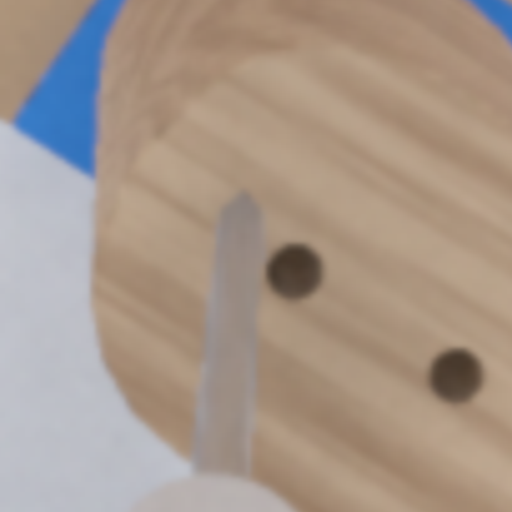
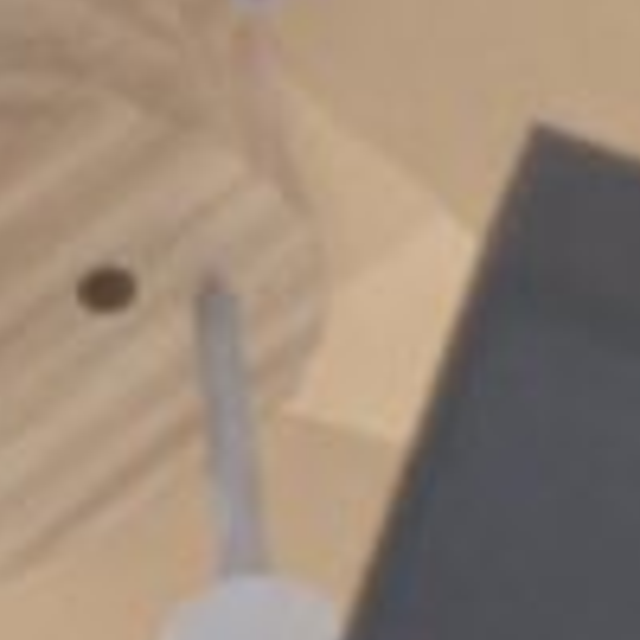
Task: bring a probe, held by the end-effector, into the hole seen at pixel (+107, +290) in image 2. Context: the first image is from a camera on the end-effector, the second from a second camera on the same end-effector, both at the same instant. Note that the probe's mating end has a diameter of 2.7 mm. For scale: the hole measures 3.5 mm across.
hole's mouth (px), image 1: (295, 271)
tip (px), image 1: (243, 193)
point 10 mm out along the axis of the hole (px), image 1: (308, 331)
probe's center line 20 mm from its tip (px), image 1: (230, 349)
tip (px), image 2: (211, 272)
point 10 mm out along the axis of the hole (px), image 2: (125, 387)
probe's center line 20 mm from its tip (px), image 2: (230, 441)
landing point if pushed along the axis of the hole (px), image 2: (209, 262)
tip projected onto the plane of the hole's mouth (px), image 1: (242, 187)

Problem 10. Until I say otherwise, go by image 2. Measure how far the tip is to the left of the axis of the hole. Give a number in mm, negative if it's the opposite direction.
-6.0

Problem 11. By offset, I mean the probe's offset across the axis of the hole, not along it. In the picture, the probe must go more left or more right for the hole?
More left

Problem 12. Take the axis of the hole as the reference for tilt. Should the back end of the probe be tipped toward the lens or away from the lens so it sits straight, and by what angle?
Away from the lens, 7°

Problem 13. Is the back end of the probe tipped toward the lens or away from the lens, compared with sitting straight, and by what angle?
Toward the lens, 7°

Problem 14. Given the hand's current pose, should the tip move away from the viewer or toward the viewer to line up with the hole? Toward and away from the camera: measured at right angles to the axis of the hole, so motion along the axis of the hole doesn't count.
away

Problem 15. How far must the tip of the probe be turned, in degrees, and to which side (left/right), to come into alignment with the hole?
3 degrees, left

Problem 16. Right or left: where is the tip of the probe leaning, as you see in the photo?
right

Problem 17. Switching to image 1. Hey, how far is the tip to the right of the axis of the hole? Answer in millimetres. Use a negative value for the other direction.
-2.0

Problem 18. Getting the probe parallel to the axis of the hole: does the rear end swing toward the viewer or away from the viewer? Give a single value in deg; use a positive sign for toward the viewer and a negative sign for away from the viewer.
5
